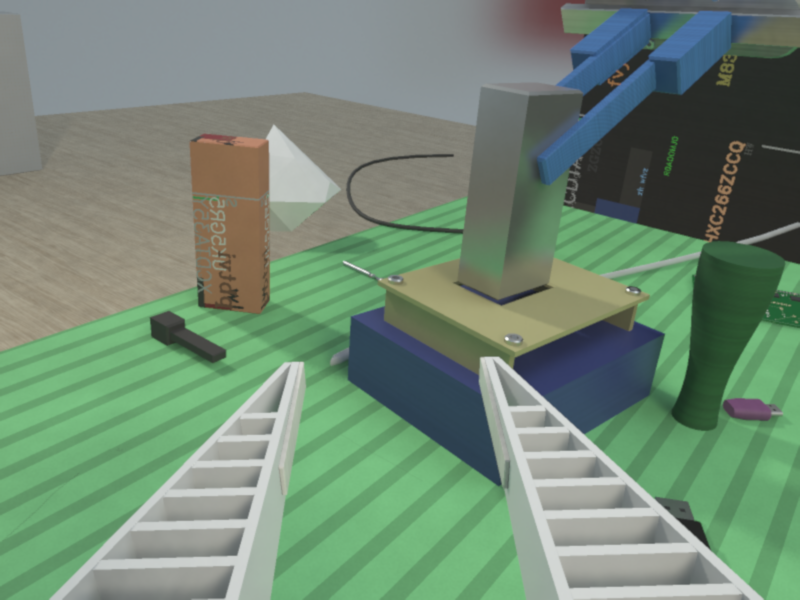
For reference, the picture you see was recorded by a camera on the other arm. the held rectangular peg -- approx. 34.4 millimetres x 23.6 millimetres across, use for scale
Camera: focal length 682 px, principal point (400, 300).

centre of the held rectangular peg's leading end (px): (503, 284)
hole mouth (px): (505, 284)
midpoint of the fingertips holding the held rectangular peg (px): (513, 166)
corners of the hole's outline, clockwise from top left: (455, 283), (509, 266), (555, 285), (501, 304)
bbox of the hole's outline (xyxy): [455, 266, 555, 304]
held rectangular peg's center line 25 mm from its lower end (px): (511, 230)
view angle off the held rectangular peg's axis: 68°
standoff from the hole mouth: 1.6 mm
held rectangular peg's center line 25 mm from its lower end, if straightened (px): (511, 230)
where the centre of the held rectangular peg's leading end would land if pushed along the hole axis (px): (502, 287)
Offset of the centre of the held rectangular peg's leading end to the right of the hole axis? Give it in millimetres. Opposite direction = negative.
-1.1
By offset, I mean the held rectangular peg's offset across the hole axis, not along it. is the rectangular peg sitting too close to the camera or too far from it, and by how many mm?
too close to the camera, 4.4 mm
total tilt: 1°
